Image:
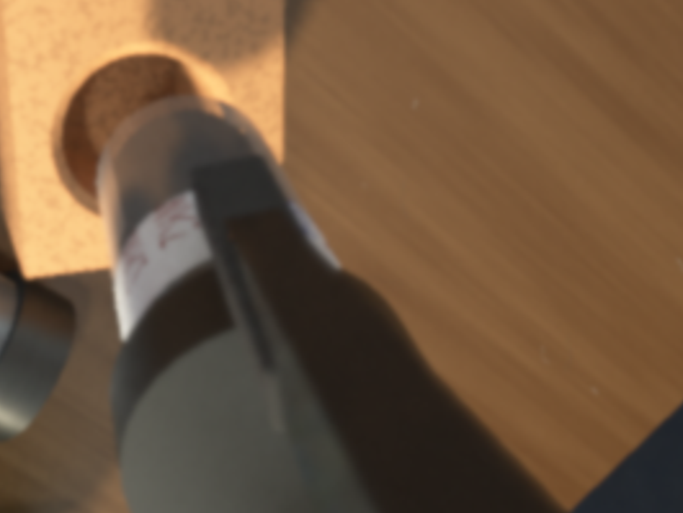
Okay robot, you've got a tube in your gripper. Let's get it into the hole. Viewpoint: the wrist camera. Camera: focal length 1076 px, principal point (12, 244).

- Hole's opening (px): (144, 136)
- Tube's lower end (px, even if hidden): (183, 175)
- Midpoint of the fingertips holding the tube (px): (253, 332)
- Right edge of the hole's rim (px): (223, 133)
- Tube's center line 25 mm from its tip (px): (211, 254)
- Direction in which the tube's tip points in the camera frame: [0.00, -0.45, 0.89]
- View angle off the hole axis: 22°
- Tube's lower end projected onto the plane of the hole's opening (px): (157, 145)
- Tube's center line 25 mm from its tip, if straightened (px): (238, 238)

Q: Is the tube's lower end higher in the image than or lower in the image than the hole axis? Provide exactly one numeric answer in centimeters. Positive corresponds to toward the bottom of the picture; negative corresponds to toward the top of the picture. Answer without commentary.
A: +0.2

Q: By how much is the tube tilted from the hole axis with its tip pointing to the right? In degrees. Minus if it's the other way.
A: +7

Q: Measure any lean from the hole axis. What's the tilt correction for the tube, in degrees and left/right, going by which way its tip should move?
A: 7° left

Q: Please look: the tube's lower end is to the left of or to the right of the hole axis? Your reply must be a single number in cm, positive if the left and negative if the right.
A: -0.2

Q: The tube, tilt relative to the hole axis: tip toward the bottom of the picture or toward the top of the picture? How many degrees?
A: 5° up

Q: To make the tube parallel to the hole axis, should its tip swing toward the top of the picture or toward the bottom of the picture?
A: Down
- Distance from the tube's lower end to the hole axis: 0.3 cm
